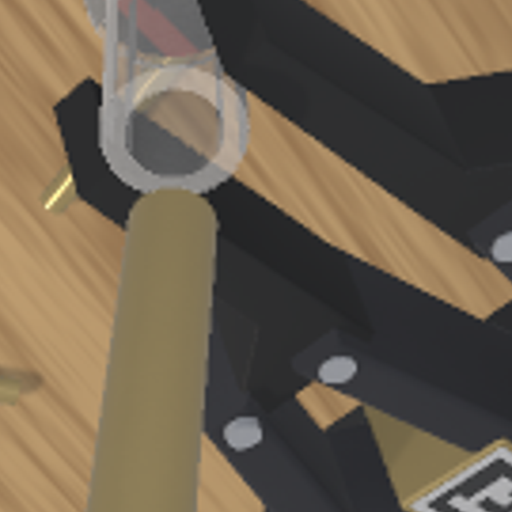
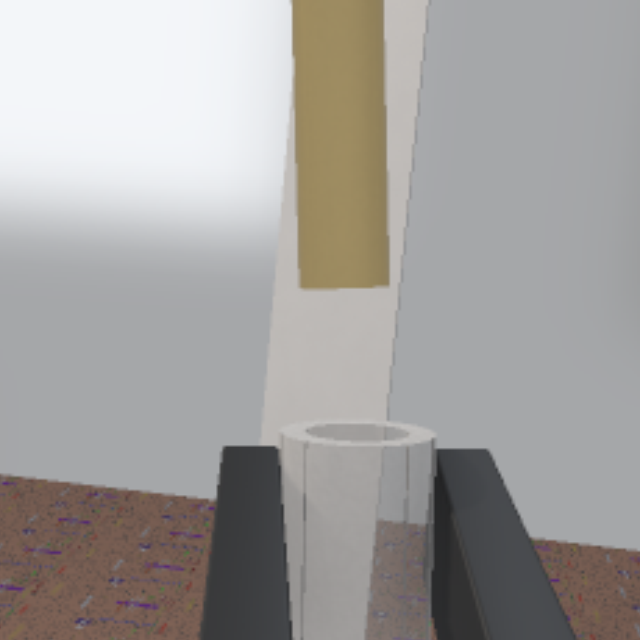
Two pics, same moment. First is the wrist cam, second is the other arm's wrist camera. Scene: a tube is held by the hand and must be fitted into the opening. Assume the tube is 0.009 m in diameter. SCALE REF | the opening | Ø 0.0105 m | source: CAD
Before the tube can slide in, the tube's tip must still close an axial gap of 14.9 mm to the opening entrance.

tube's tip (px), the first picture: [172, 225]
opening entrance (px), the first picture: [174, 133]
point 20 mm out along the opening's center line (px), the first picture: [174, 232]
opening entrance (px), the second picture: [357, 432]
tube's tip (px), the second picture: [344, 287]
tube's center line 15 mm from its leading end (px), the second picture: [340, 134]
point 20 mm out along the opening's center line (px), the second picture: [361, 234]
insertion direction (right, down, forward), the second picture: [-0.01, 0.99, 0.11]
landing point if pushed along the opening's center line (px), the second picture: [341, 434]
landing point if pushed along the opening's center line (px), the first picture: [172, 153]
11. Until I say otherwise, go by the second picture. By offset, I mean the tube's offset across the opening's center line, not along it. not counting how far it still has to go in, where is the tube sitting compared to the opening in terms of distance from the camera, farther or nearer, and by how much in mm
nearer, 2 mm
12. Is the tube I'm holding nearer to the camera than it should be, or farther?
It's nearer than it should be.
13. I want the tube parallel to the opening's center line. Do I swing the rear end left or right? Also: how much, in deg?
2.6° right
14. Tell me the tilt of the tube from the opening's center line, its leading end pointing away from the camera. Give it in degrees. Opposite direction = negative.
-2.0
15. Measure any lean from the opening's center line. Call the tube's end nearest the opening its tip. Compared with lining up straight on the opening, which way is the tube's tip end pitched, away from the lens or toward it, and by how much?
Toward the lens, 2.0°
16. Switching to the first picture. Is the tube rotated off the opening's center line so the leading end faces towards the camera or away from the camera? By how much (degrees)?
0.0°
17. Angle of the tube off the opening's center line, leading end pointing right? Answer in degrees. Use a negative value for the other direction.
3.3
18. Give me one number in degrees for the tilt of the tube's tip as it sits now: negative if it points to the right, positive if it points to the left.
-3.3°
